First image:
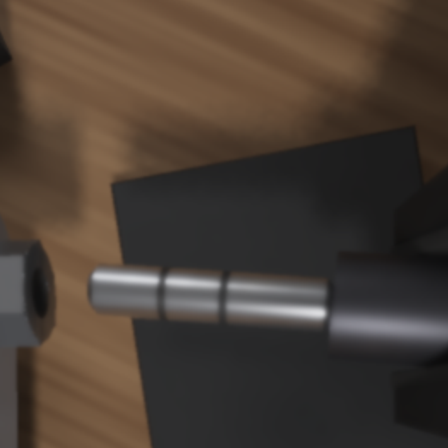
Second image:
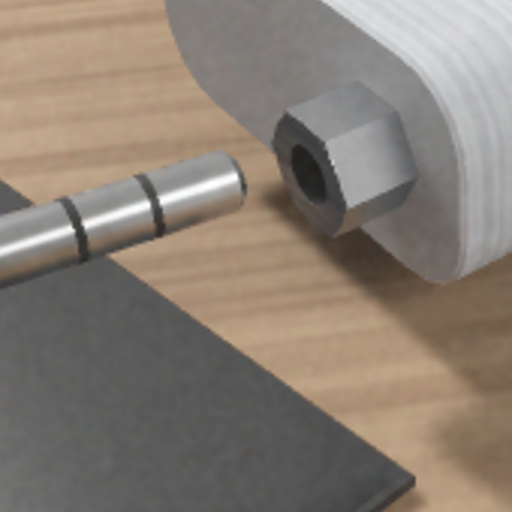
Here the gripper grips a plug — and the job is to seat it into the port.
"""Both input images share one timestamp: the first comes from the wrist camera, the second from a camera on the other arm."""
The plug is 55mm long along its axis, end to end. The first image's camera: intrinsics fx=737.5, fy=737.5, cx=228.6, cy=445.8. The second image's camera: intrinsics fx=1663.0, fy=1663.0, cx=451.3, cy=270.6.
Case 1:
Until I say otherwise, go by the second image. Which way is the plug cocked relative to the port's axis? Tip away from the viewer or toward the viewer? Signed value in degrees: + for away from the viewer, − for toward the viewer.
-2
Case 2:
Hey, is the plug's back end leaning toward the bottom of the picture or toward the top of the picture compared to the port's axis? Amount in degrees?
up, 6 deg
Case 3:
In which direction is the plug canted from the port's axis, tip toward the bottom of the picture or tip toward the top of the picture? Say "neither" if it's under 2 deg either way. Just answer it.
down
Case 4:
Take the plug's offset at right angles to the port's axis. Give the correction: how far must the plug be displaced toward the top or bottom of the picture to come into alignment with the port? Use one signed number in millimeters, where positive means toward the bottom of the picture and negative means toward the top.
+2.6 mm
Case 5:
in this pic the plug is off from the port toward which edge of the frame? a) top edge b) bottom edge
a
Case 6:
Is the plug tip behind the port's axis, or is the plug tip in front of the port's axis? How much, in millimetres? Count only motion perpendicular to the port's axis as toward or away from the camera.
in front, 2.0 mm
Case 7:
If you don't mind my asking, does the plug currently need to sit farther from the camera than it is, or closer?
farther
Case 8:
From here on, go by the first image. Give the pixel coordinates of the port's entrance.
(40, 293)
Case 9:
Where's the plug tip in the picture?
(93, 288)
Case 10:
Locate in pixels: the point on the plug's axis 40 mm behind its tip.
(418, 311)
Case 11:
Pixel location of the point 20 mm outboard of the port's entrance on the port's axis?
(191, 290)
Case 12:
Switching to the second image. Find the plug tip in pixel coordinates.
(236, 178)
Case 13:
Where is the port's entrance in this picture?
(308, 175)
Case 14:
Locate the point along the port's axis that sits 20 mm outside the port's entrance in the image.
(133, 253)
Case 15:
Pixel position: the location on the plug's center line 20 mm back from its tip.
(39, 240)
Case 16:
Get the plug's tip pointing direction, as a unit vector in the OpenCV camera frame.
[0.85, -0.31, 0.43]
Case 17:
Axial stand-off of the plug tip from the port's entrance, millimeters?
8.0 mm
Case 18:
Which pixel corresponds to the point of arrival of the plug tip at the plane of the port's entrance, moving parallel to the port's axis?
(305, 148)
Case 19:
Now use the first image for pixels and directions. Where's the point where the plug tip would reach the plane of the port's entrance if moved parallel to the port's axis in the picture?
(31, 290)
